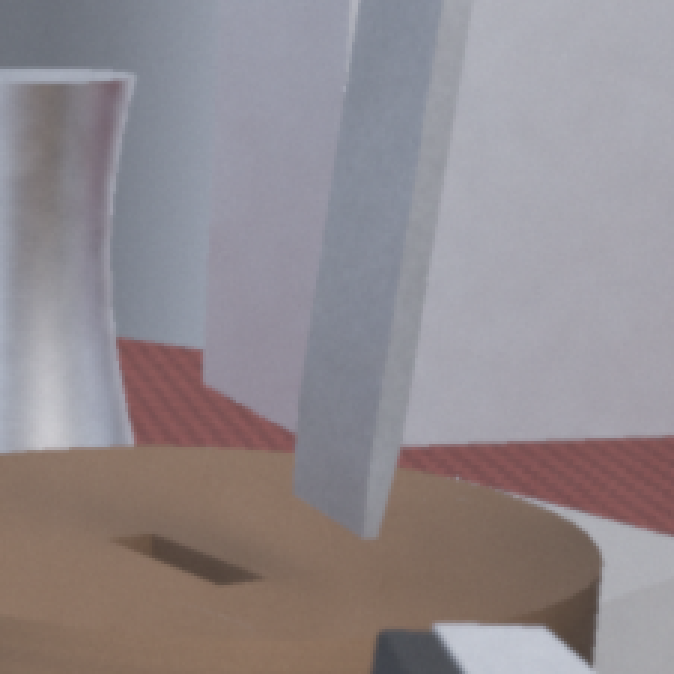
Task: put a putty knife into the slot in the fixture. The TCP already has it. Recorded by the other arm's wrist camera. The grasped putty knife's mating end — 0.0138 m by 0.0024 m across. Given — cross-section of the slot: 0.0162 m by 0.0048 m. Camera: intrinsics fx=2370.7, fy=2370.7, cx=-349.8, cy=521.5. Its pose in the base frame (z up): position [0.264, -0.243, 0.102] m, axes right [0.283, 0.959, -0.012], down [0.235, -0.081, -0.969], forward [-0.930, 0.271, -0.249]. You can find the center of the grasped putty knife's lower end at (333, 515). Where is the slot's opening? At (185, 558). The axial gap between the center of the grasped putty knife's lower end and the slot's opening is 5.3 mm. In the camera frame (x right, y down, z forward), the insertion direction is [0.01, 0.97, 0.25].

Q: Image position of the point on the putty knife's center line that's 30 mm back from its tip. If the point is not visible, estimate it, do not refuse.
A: (391, 143)
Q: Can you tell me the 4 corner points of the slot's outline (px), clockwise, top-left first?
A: (106, 539), (152, 533), (268, 578), (219, 585)
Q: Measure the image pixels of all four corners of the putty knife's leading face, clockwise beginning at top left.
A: (292, 493), (306, 494), (376, 538), (362, 538)
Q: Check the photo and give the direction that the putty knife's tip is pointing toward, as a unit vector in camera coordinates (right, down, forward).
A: [-0.07, 0.96, 0.27]
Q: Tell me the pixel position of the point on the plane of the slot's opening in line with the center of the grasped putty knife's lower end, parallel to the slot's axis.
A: (329, 578)
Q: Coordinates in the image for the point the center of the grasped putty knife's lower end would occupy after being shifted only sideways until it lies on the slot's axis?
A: (187, 497)
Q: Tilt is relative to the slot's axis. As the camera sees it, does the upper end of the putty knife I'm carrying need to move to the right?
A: No
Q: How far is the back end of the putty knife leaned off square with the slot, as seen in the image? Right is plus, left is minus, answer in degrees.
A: 5°
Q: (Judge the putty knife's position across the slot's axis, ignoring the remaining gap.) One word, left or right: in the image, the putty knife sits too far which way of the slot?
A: right
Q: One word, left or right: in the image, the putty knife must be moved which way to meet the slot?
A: left
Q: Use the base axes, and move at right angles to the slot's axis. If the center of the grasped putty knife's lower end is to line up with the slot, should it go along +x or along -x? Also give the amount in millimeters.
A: -x, 9.4 mm
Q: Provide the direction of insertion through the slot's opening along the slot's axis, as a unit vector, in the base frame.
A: [0.00, 0.00, -1.00]
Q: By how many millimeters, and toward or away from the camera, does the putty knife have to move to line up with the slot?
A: 4.0 mm away from the camera.
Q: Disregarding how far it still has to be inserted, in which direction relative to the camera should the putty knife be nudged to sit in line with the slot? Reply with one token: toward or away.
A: away
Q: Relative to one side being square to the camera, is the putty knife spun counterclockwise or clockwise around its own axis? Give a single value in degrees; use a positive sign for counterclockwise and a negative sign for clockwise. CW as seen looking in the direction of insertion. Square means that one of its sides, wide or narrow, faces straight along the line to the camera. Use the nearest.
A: 27
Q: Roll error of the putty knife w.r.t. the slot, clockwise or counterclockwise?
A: Clockwise
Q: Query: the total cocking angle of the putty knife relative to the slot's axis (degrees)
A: 5 deg
